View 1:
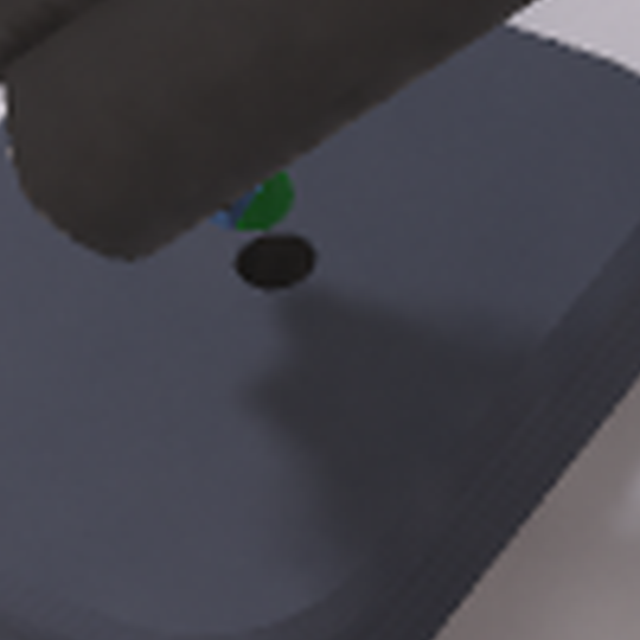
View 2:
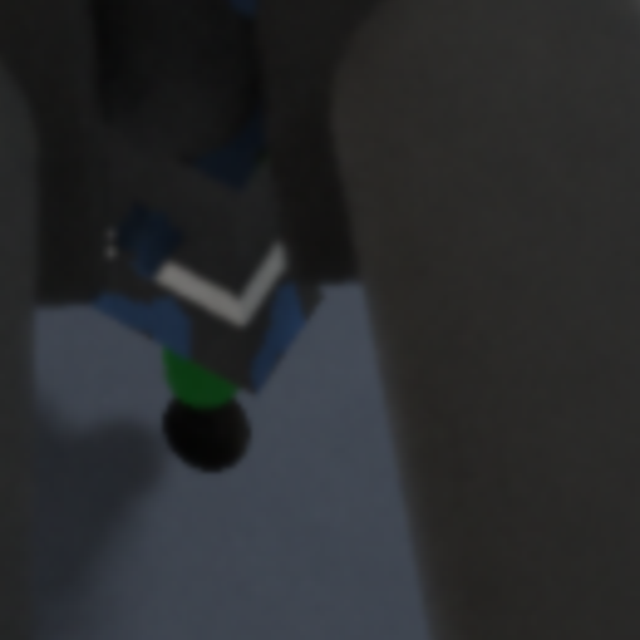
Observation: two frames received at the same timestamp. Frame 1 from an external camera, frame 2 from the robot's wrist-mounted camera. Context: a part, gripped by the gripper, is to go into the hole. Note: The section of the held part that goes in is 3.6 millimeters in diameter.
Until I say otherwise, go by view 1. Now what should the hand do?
Tilt the part's upper end 8 degrees right and 16 degrees away from the camera, pivoting on its bottom. Move the part 0.5 mm right and 1.4 mm away from the camera. Then slide it straight in.
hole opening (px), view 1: (275, 261)
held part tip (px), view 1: (258, 201)
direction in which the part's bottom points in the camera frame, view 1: [0.12, 0.61, 0.78]
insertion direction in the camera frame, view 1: [0.03, 0.82, 0.57]
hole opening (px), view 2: (206, 428)
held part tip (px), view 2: (205, 372)
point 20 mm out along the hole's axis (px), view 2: (323, 253)
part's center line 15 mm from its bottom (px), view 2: (189, 194)
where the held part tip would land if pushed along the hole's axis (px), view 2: (176, 417)
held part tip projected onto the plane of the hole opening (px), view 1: (267, 281)

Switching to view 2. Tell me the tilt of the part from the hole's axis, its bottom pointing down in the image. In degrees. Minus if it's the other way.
+7

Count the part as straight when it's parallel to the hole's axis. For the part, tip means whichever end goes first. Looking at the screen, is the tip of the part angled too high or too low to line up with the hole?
Too low
